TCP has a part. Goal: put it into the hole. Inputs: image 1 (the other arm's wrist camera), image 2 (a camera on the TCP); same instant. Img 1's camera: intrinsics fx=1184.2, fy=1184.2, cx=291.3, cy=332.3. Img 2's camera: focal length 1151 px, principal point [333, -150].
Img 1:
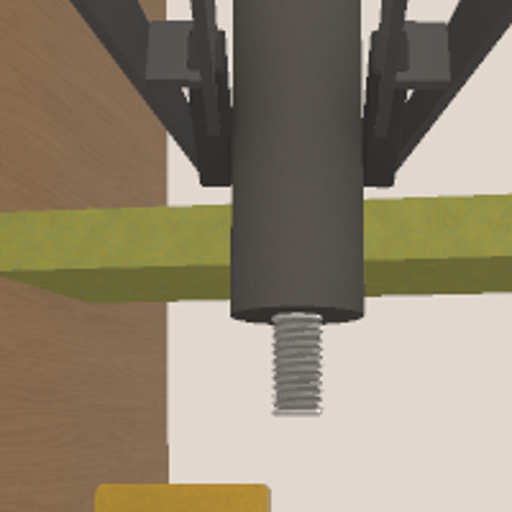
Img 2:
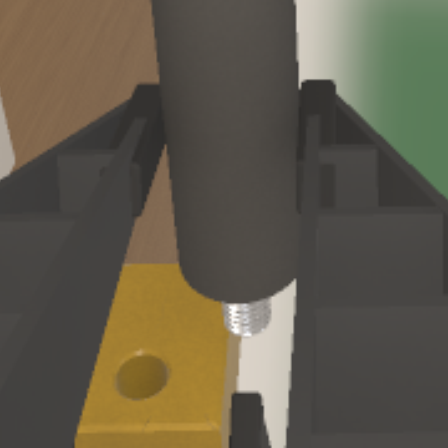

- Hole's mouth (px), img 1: [173, 483]
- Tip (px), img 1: [297, 414]
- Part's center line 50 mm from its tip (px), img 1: [297, 92]
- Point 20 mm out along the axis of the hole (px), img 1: [175, 348]
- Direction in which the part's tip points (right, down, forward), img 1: [0.00, 0.99, -0.13]
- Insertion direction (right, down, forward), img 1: [0.00, 0.99, -0.13]
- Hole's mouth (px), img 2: [141, 374]
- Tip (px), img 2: [247, 318]
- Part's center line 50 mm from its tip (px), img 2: [229, 76]
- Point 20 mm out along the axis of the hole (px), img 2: [129, 288]
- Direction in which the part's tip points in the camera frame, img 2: [0.02, 0.89, 0.45]
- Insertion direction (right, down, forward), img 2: [0.02, 0.89, 0.45]
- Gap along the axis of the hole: 10 mm
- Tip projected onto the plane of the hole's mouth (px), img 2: [250, 361]
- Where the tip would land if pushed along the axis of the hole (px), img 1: [297, 483]
